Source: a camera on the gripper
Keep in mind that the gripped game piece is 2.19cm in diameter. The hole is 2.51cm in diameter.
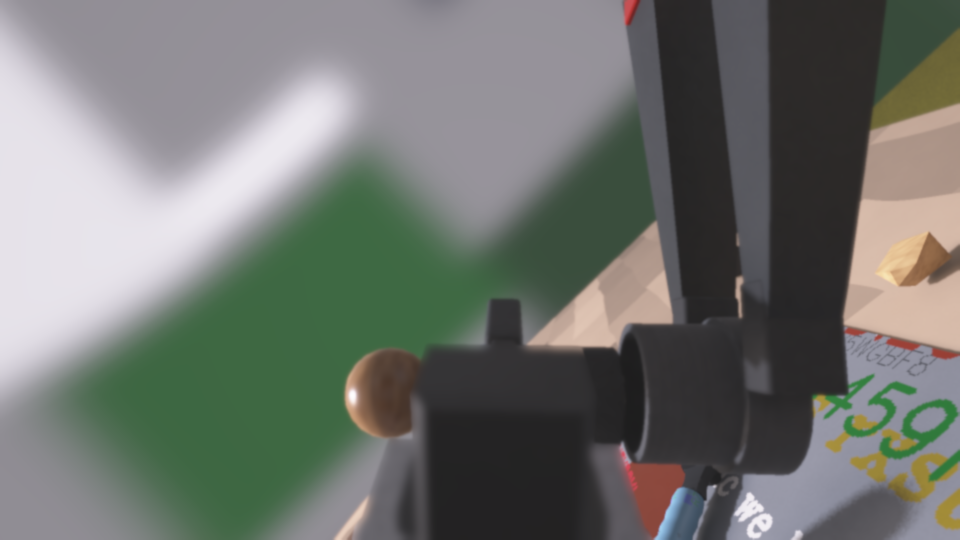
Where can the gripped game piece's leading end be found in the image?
[615, 397]
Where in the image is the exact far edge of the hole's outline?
[617, 391]
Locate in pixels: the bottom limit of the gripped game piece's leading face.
[617, 447]
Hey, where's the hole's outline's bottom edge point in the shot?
[632, 453]
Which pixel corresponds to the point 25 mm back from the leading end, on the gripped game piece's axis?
[501, 394]
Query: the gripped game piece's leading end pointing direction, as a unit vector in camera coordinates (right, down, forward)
[1.00, 0.01, -0.05]
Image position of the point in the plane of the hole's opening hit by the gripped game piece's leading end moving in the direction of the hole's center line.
[625, 397]
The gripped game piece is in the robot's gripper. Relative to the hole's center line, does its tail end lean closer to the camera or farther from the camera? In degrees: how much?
0°
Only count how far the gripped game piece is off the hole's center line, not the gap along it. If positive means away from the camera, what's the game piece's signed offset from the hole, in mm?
+4.4 mm
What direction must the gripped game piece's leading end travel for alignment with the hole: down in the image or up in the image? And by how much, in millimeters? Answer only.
1.3 mm up
